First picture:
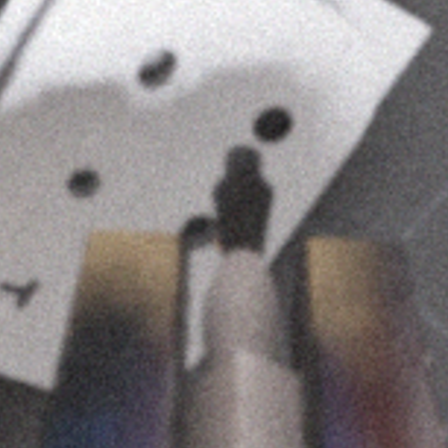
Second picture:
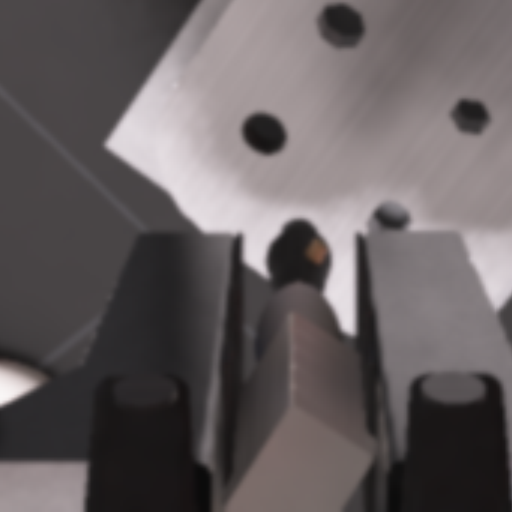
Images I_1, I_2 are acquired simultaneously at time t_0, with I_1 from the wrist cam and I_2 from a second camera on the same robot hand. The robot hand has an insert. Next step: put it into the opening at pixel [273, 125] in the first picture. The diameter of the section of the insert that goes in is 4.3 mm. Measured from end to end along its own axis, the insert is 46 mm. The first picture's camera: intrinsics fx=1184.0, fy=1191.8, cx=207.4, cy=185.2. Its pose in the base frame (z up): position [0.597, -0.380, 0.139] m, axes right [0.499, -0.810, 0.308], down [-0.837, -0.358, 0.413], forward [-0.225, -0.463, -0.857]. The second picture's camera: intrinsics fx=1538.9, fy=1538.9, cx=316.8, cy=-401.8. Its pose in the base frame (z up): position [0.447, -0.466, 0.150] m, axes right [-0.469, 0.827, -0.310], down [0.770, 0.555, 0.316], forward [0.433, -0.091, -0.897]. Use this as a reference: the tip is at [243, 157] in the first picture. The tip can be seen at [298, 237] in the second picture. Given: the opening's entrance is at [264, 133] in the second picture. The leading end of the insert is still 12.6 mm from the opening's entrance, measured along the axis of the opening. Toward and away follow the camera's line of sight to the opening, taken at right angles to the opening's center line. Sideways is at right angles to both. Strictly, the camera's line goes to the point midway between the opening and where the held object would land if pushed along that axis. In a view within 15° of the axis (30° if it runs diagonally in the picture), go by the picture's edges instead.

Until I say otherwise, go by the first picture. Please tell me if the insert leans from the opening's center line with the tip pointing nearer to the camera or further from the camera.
nearer
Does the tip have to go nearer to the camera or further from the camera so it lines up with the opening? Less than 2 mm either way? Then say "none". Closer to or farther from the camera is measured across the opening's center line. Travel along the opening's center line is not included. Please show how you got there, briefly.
The first picture: tip at [243, 157], opening at [273, 125]
The second picture: tip at [298, 237], opening at [264, 133]
Let g be the gap along the axis, d the offset away from the first picture's camera, and s the offset to the right in the first picture
s ≈ -4.9 mm
In the first picture it looks 1.3 mm out along the axis: 0.55 g + 0.83 d + 0.02 s = 1.3
In the second picture it looks 7.4 mm out along the axis: 0.58 g - 0.49 d + 0.65 s = 7.4
Solving: g = 12.6 mm, d = -6.7 mm
Answer: further
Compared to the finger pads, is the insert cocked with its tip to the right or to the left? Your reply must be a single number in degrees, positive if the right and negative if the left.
0
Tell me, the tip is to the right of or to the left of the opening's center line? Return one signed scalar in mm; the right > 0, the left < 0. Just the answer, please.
-4.9
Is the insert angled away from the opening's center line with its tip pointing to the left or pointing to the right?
right
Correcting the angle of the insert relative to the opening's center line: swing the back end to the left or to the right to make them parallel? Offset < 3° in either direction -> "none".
right
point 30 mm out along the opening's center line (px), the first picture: [356, 264]
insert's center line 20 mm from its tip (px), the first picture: [242, 295]
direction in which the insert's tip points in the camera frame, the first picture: [0.03, -0.70, 0.71]
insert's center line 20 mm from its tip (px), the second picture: [298, 324]
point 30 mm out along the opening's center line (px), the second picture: [177, 302]
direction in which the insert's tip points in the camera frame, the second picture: [-0.01, 0.01, 1.00]
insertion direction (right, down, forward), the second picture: [0.25, -0.21, 0.94]
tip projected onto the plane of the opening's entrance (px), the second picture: [327, 170]
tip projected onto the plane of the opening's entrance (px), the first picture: [215, 105]
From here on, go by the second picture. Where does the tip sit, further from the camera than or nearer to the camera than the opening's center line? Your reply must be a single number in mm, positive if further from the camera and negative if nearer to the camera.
0.4
